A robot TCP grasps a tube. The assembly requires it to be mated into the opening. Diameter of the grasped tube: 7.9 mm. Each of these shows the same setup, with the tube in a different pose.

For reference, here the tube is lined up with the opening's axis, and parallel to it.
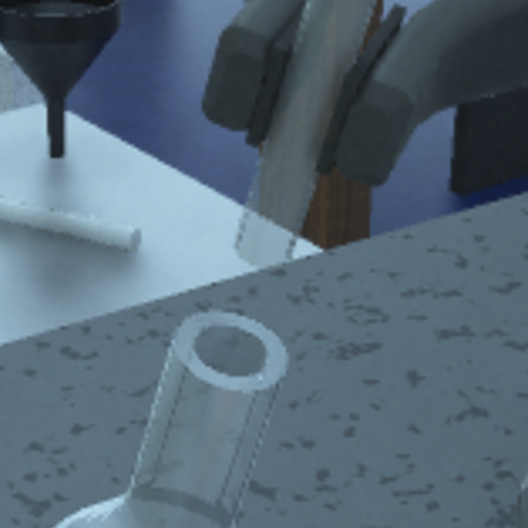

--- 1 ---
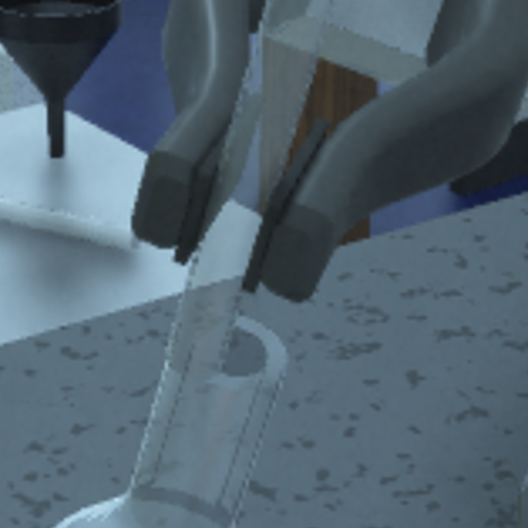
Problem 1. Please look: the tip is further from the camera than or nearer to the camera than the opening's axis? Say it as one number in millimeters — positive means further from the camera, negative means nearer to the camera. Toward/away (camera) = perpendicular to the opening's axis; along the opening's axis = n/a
-4.5
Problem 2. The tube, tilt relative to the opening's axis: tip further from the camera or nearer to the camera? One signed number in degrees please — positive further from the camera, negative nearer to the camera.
0

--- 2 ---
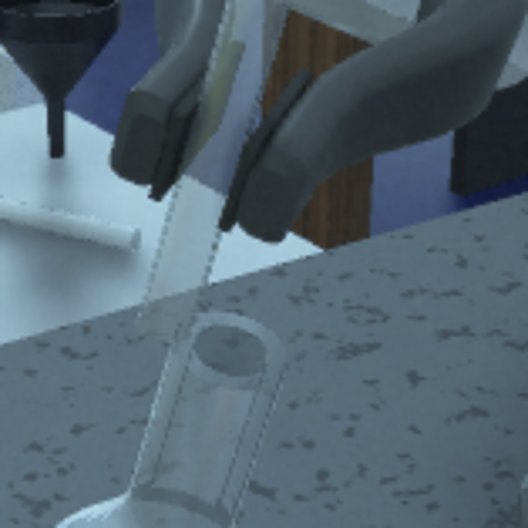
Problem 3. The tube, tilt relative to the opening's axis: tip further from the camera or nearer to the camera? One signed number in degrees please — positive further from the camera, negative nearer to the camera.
-15

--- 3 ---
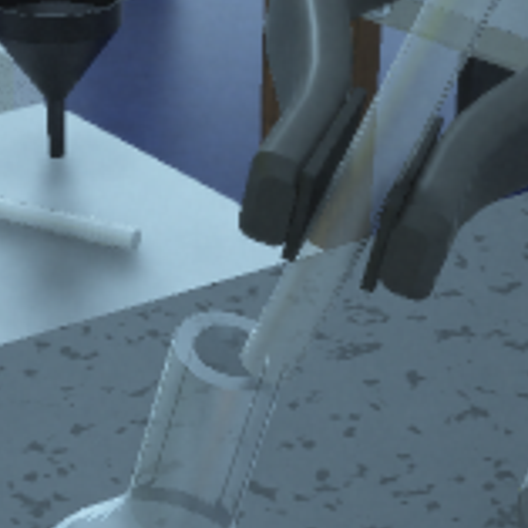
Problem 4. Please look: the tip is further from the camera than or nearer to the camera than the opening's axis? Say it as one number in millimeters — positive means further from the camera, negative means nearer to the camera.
-3.9
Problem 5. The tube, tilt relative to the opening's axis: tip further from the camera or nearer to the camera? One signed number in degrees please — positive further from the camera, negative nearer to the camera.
-9

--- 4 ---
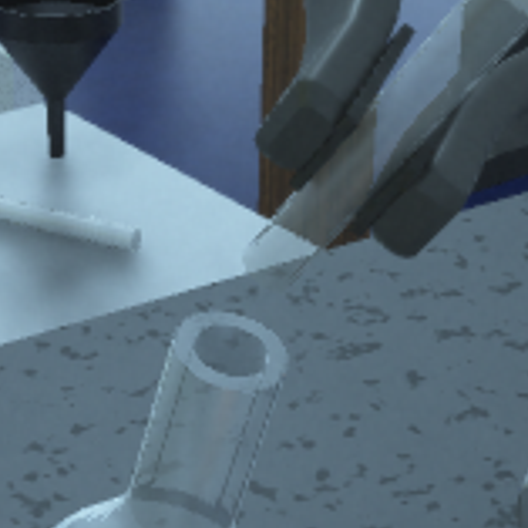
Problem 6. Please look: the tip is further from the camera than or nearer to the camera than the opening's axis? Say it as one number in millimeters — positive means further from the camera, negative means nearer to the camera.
1.0
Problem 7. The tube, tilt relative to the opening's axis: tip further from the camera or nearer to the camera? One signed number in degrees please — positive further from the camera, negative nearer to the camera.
10

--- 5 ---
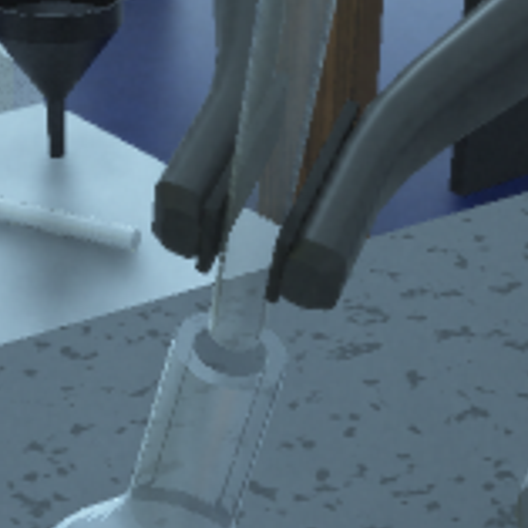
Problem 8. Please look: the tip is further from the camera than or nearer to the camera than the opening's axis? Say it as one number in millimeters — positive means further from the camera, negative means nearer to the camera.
0.1
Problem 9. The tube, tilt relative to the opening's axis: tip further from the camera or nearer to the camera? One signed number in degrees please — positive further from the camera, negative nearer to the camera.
23

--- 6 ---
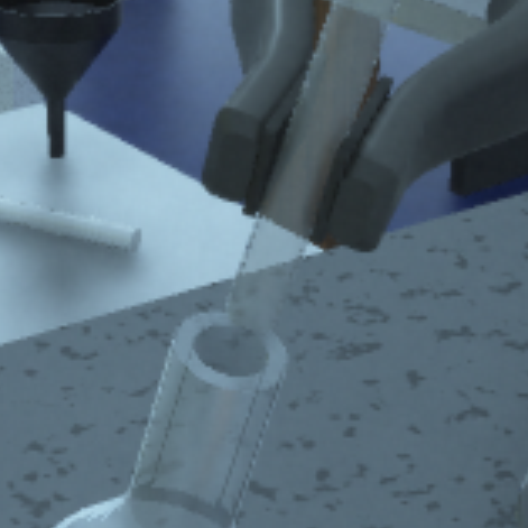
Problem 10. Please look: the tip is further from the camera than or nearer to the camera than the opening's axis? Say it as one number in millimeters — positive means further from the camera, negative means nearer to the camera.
7.1
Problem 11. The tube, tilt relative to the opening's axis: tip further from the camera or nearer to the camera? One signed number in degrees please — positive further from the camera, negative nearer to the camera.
-2

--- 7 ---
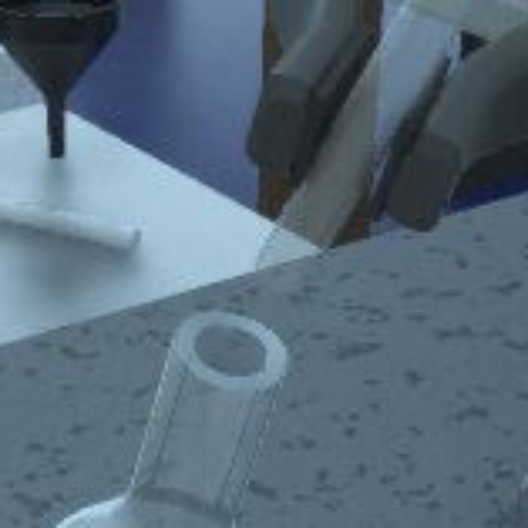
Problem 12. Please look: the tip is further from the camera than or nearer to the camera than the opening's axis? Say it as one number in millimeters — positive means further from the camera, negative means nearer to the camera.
6.1
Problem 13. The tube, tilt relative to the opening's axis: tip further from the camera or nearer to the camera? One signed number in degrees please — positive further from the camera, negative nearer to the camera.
2
